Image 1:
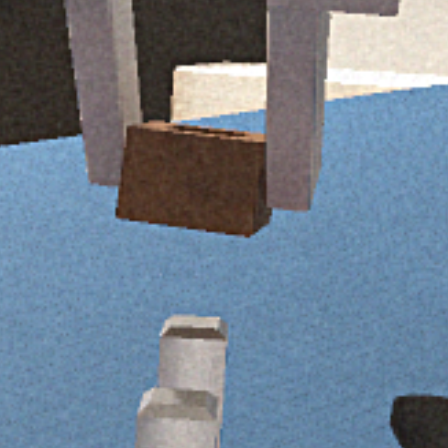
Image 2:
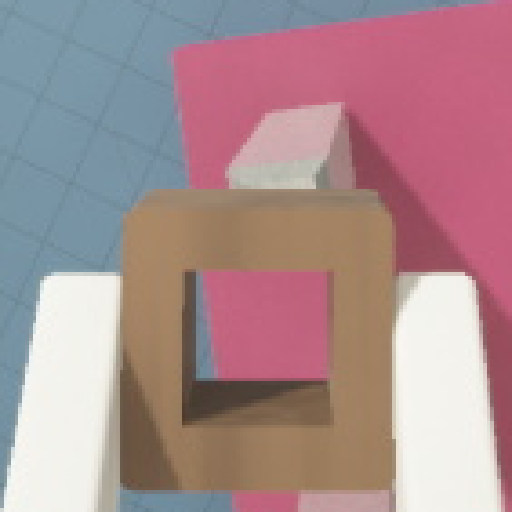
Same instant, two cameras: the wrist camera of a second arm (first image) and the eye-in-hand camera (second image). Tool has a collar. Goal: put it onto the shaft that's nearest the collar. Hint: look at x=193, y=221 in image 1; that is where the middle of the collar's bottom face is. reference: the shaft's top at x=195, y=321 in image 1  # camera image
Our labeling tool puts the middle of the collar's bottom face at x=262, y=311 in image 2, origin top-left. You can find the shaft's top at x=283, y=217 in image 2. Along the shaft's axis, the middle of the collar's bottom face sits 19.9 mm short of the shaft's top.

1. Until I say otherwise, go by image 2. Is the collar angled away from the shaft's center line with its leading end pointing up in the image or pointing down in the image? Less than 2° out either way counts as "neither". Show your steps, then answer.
Leading end at x=262, y=311
10 mm back along its center line: x=259, y=333
If it were straight, that would be at x=251, y=342
The difference has a component of 8.6 px up in the image
At about 11.14 px/mm, that's 8.6 / 11.14 = 0.8 mm
Its rear end leans asin(0.8 / 10) = 5° that way, so its leading end points down in the image
So: down

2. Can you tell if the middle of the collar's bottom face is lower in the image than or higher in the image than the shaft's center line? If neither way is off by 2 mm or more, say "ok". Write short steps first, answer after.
Leading end at x=262, y=311, shaft at x=283, y=217
Gap along the axis ≈ 19.9 mm
Pushed straight on, it lands at x=279, y=262
Its miss has a component of 45.6 px down in the image
Scale that way ≈ 8.92 px/mm
Offset = 45.6 / 8.92 = 5.1 mm
So: lower

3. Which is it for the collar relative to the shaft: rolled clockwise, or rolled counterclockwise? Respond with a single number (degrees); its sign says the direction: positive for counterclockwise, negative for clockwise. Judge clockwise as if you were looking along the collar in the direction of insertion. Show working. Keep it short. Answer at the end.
Across its leading end, its midline runs from x=142, y=311 to x=382, y=311
Matched to the shaft, that would run from x=143, y=328 to x=380, y=294
So it's rolled about 8° clockwise
So: -8
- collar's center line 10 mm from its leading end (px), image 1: x=202, y=165
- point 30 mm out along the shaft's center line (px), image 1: x=205, y=161
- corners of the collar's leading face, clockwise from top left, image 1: x=113, y=218, x=143, y=206, x=270, y=223, x=250, y=238
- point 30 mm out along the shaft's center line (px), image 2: x=256, y=285
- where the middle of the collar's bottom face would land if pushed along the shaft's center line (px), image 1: x=187, y=328
